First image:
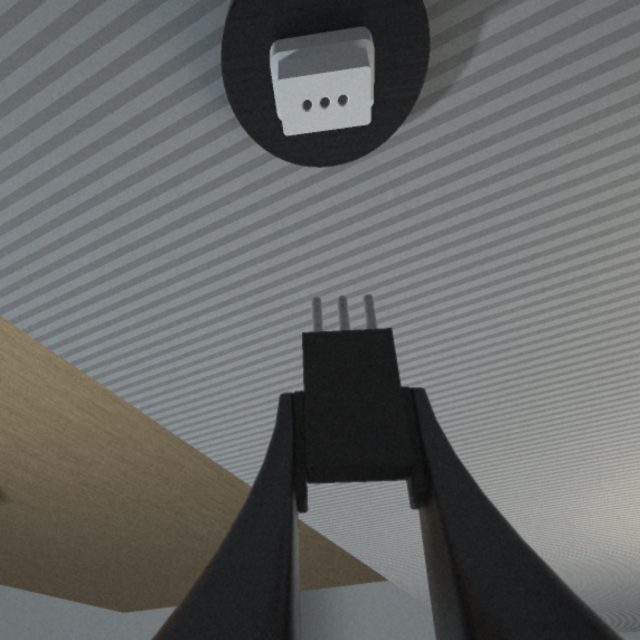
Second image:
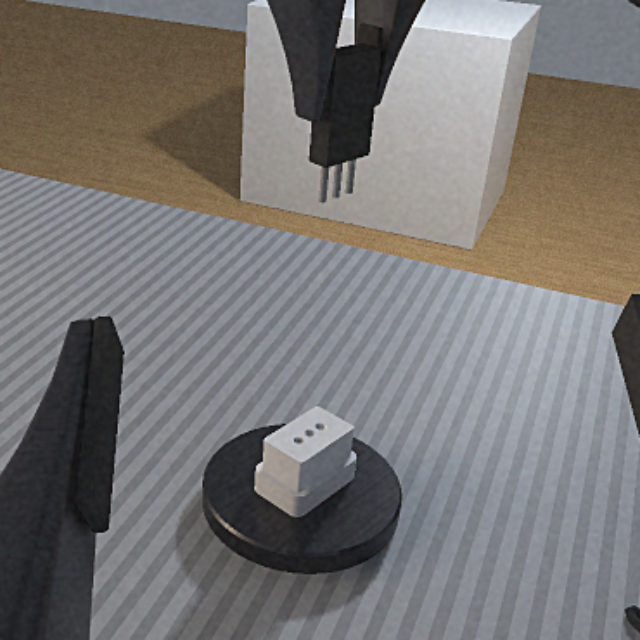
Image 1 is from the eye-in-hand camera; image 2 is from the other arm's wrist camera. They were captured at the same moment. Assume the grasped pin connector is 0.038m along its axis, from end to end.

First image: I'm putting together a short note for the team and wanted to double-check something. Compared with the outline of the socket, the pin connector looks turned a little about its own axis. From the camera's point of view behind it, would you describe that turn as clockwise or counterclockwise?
Clockwise
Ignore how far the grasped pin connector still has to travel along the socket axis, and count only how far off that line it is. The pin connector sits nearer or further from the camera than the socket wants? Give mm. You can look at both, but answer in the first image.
Nearer, 1 mm.
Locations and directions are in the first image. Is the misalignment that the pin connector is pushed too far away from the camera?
No
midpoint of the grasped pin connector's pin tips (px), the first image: [342, 299]
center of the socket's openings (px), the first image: [325, 102]
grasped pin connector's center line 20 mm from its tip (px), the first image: [350, 382]
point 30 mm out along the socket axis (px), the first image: [330, 164]
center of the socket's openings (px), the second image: [309, 433]
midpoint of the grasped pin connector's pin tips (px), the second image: [335, 196]
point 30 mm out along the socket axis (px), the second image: [317, 350]
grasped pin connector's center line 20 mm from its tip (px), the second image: [342, 121]
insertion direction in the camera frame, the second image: [-0.05, 0.86, 0.51]
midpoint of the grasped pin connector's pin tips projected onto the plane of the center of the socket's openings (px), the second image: [312, 434]
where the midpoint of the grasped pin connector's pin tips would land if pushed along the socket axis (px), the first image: [324, 99]
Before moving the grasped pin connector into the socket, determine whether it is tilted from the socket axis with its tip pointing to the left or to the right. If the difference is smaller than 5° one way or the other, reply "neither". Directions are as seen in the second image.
neither
